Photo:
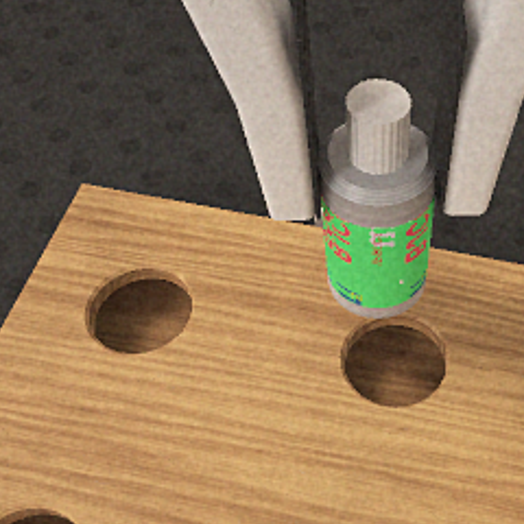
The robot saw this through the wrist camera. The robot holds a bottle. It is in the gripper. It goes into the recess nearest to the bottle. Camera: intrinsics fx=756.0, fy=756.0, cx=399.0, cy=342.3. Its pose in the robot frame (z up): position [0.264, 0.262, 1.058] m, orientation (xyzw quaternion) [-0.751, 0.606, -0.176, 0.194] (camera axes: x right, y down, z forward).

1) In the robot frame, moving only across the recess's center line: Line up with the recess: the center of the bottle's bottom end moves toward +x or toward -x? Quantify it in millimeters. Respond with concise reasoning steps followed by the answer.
Move to the right ≈ 4.9 mm, along [0.19, -0.98, 0.00]
Move away from the viewer ≈ -11.5 mm, along [0.98, 0.19, 0.00]
x: 4.9 × 0.19 + -11.5 × 0.98 = -10.3 mm
Answer: 10.3 mm -x

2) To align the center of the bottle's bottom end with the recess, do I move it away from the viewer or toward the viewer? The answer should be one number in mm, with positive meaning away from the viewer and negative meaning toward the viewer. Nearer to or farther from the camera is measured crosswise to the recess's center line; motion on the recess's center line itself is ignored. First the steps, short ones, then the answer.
Bottom at (377, 282), recess at (395, 358)
Gap along the axis ≈ 15.7 mm
Pushed straight in, it lands at (376, 317)
Its miss has a component of 39.8 px away from the viewer
Scale that way ≈ 3.46 px/mm
Offset = 39.8 / 3.46 = 11.5 mm
Answer: -11.5

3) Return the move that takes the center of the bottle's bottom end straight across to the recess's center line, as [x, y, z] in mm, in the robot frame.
[-10.4, -7.0, 0.0]

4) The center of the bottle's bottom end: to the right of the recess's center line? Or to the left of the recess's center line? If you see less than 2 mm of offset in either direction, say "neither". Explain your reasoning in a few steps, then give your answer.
Bottom at (377, 282), recess at (395, 358)
Gap along the axis ≈ 15.7 mm
Pushed straight in, it lands at (376, 317)
Its miss has a component of 19.7 px to the left
Scale that way ≈ 4.03 px/mm
Offset = 19.7 / 4.03 = 4.9 mm
Answer: Left

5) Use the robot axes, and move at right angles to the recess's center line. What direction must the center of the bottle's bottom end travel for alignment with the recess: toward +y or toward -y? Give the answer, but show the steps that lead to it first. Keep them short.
Move to the right ≈ 4.9 mm, along [0.19, -0.98, 0.00]
Move away from the viewer ≈ -11.5 mm, along [0.98, 0.19, 0.00]
y: 4.9 × -0.98 + -11.5 × 0.19 = -7.0 mm
Answer: -y

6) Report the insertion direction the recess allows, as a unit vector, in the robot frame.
[0.00, 0.00, -1.00]

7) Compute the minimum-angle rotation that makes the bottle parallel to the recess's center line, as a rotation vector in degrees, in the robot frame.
[0, 0, 0]

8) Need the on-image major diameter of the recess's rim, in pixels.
104

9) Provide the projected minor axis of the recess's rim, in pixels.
90

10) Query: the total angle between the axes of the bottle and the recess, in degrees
0
